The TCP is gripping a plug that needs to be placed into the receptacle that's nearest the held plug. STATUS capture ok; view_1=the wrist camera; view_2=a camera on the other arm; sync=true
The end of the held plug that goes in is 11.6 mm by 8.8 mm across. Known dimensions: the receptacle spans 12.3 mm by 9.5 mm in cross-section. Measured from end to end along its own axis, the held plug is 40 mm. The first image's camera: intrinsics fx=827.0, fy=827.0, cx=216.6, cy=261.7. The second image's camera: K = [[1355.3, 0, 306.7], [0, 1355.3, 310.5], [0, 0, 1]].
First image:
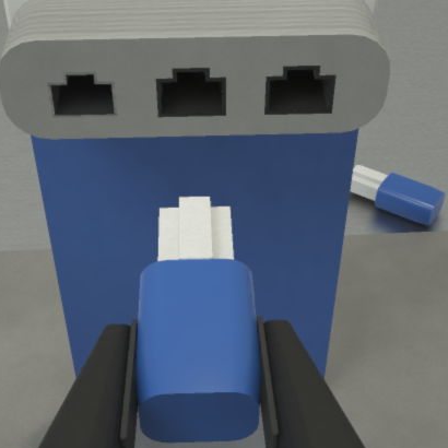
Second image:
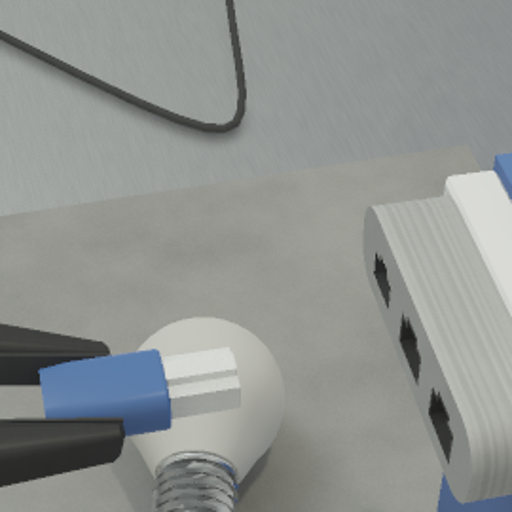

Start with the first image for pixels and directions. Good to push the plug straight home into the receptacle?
Yes. It's lined up and straight, so guide it straight in.
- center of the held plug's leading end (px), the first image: (195,221)
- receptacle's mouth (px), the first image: (191,97)
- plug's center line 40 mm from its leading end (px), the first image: (199,417)
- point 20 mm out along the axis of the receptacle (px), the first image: (193,156)
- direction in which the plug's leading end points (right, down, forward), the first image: [-0.03, -0.68, 0.73]
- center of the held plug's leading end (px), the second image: (235,377)
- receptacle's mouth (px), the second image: (409,349)
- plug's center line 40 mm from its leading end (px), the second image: (45,407)
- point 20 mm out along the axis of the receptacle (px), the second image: (320,363)
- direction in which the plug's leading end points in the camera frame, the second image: [0.97, -0.15, 0.19]
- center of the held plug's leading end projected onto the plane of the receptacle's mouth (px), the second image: (409,349)
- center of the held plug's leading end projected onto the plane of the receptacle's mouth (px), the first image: (191,97)
